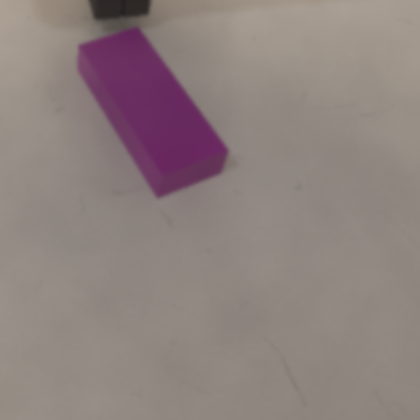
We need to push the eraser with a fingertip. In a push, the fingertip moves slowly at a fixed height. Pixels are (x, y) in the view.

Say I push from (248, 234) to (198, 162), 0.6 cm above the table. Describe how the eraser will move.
It slides along with almost no turn.
